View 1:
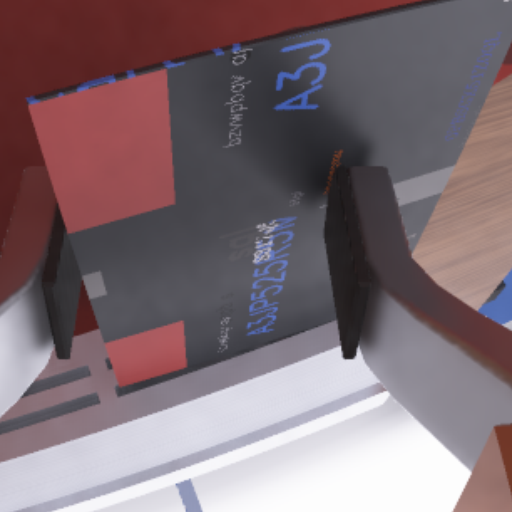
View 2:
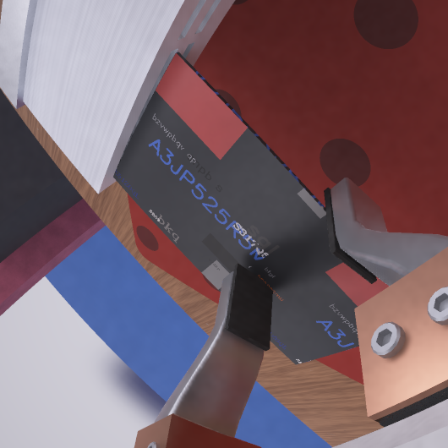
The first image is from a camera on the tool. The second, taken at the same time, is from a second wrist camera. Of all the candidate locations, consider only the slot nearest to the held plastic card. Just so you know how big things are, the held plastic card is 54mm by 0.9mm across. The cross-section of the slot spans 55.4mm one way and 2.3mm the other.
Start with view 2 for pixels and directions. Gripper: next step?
Roll the held plastic card 2.2° counterclockwise, as seen from its tail end. Then guide it straight in.

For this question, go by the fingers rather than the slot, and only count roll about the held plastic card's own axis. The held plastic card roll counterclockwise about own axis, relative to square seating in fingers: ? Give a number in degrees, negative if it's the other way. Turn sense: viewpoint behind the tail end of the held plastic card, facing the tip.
18.2
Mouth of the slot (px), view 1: (255,343)
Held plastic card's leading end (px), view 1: (257,343)
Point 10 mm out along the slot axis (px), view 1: (259,324)
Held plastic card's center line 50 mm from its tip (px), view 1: (278,214)
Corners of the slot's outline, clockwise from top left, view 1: (114,386), (383,289), (388,299), (118,397)
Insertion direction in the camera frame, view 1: [0.00, 0.53, 0.85]
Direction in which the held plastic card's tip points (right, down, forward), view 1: [0.00, 0.53, 0.85]
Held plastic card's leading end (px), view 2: (138,123)
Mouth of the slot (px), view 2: (138,122)
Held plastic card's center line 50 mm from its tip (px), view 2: (264,259)
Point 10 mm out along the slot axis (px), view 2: (162,148)
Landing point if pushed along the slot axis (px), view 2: (137,123)
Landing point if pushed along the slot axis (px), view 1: (257,343)
